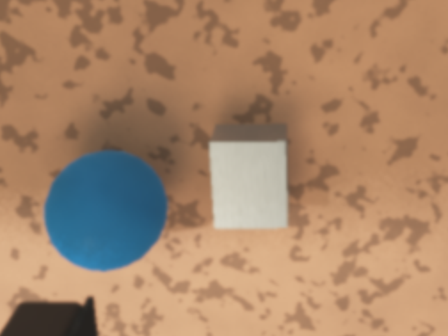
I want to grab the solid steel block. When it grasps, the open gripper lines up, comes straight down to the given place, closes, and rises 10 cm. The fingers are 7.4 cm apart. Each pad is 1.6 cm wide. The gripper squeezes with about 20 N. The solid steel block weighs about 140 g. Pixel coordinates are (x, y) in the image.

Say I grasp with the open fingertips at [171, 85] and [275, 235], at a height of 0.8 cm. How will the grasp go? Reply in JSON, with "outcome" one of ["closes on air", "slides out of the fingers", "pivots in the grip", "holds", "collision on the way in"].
{"outcome": "holds"}
